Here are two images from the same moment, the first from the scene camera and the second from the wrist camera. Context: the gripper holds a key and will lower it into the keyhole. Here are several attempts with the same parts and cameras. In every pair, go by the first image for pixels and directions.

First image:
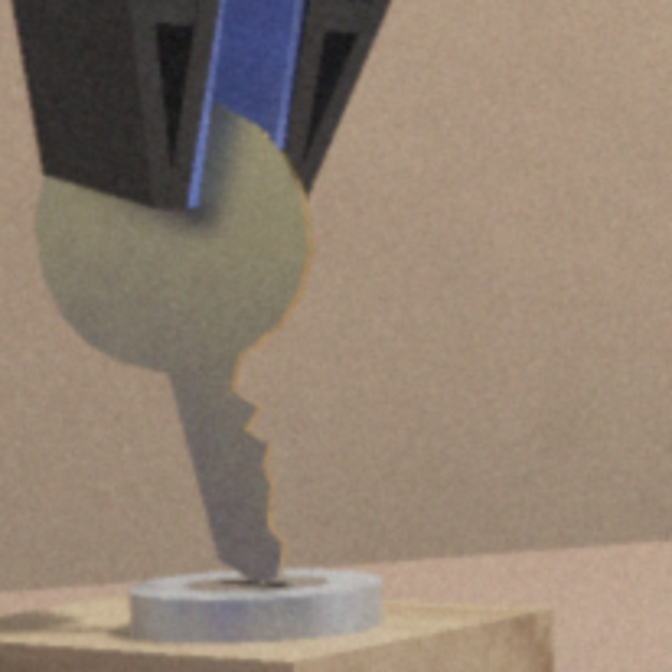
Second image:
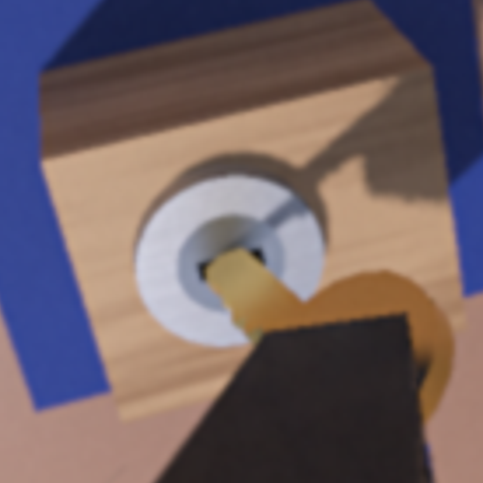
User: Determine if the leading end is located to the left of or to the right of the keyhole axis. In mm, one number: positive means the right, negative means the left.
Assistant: 1.2
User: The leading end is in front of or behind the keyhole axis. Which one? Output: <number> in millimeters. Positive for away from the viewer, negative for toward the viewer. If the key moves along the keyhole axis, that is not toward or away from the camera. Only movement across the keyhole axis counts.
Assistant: -1.4
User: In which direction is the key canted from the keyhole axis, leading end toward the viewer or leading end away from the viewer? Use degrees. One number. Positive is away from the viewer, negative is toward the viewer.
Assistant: -8
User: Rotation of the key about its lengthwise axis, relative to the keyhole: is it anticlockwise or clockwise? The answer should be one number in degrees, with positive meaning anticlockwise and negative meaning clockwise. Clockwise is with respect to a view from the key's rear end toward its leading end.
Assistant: 30
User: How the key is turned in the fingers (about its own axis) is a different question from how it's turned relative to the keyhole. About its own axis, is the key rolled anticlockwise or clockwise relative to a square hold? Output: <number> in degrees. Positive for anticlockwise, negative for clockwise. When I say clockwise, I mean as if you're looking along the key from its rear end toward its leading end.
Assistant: 29
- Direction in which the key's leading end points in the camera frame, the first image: [0.25, 0.97, 0.05]

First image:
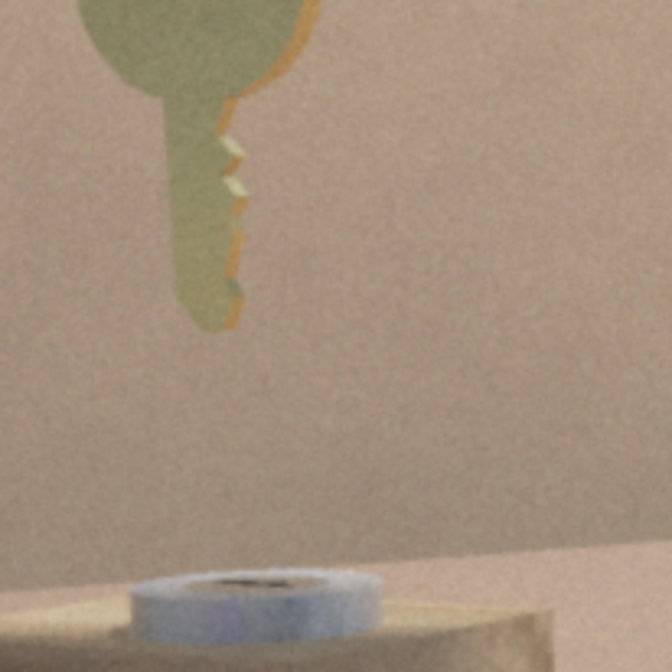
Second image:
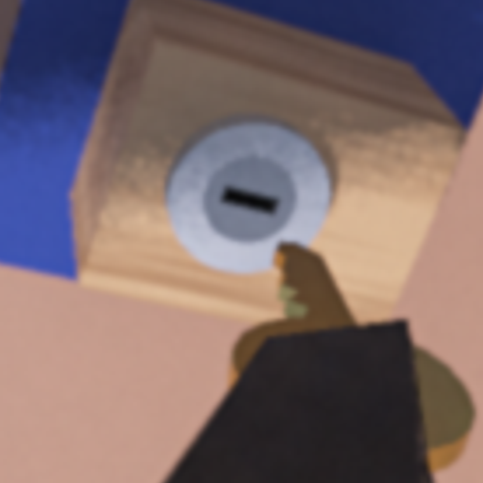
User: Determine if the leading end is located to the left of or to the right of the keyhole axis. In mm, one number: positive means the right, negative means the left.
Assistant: -2.2
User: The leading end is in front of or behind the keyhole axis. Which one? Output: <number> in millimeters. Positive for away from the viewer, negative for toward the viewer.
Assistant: -3.8
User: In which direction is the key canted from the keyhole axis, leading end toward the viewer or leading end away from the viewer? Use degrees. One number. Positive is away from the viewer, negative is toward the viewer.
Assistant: 0
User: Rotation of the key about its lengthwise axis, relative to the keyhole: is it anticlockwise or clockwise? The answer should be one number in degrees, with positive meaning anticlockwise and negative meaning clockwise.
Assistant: 7
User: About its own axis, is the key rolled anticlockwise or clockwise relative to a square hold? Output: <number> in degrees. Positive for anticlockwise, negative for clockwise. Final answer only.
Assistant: -24
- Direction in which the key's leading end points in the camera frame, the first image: [0.03, 0.99, 0.16]

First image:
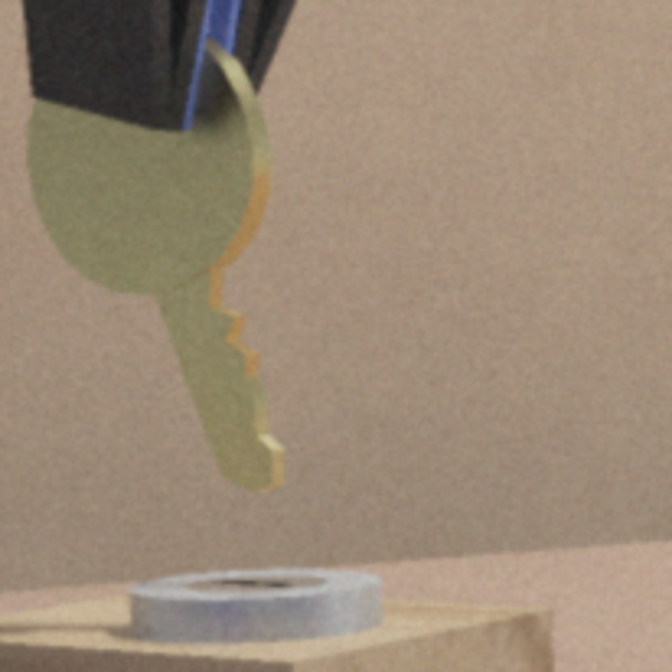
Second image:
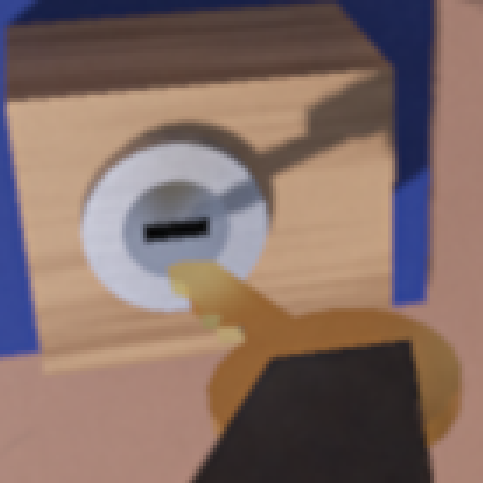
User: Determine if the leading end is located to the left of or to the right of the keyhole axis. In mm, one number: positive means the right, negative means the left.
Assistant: 1.7
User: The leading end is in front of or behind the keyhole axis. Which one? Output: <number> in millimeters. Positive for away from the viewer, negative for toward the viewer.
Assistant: 0.1
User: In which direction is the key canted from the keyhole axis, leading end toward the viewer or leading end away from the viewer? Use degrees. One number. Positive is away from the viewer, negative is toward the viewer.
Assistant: -14
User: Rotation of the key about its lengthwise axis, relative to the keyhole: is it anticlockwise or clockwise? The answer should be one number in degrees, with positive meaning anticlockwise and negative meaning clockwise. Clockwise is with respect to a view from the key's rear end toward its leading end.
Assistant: 7
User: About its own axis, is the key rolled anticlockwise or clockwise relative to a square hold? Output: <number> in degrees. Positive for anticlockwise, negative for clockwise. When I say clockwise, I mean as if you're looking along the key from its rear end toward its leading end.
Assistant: -2
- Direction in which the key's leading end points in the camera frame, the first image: [0.35, 0.94, -0.03]

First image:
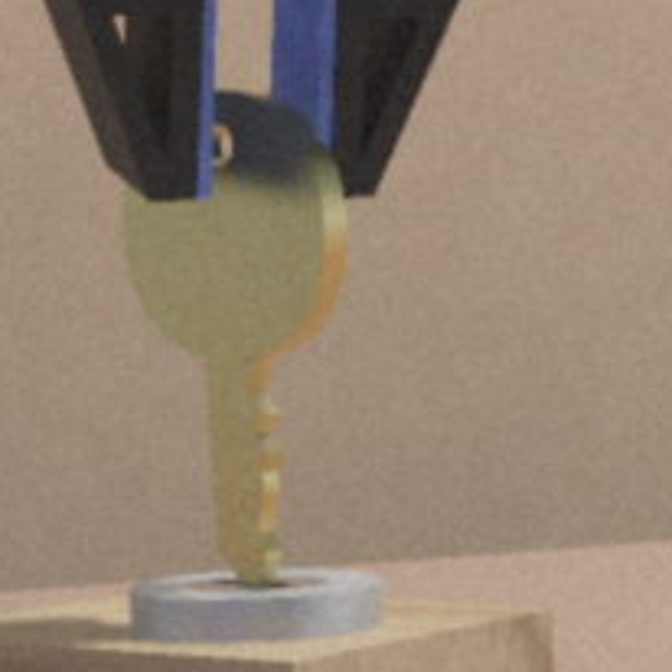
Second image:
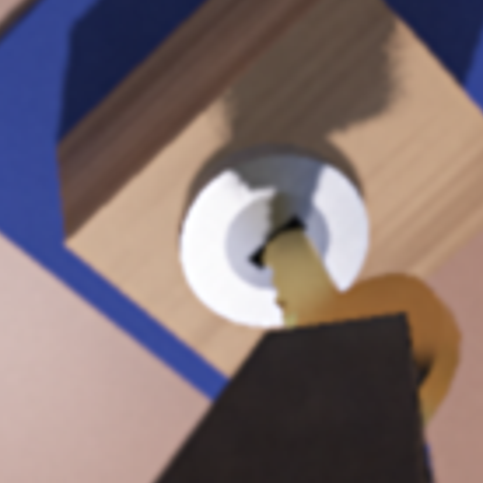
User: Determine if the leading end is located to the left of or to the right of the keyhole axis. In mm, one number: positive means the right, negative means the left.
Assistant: 0.2
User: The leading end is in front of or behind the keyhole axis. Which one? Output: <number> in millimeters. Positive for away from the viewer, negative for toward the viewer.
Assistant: 0.1
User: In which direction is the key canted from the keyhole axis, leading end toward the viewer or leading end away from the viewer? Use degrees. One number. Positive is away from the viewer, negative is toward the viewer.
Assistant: -1
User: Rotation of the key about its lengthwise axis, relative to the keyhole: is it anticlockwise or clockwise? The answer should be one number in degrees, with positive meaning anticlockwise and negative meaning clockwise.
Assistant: -2
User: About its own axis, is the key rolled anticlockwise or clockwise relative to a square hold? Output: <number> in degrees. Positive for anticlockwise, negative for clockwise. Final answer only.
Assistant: 29
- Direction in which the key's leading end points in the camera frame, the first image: [0.04, 0.99, 0.13]

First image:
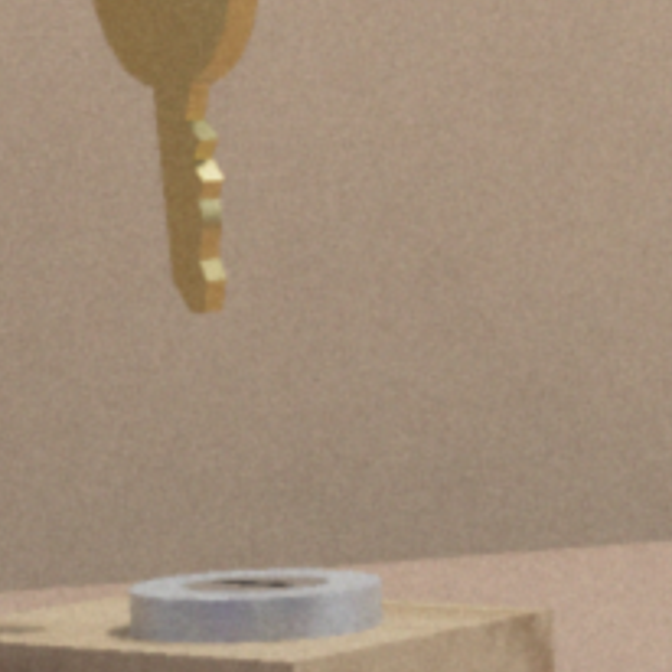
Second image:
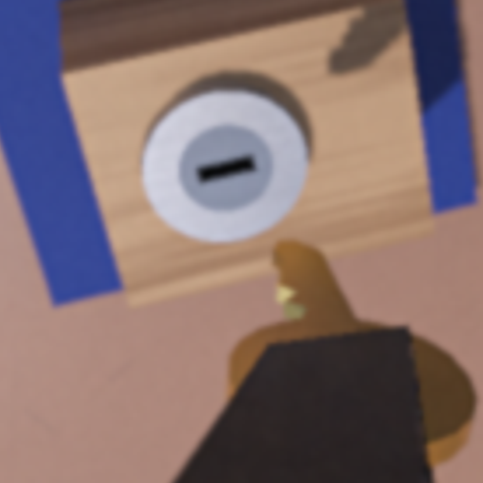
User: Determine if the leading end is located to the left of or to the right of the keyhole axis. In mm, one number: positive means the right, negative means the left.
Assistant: -3.3
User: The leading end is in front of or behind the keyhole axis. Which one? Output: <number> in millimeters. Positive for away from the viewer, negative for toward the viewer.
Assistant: 2.8
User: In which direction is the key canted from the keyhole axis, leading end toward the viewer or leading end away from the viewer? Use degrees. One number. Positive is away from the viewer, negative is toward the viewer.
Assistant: 0
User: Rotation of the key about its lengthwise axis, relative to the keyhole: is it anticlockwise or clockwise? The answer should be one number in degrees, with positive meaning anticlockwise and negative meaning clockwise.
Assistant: -17
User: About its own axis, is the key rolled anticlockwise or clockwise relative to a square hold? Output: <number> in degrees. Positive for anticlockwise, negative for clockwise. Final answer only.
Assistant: -17
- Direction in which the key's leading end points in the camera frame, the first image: [0.07, 0.98, 0.16]
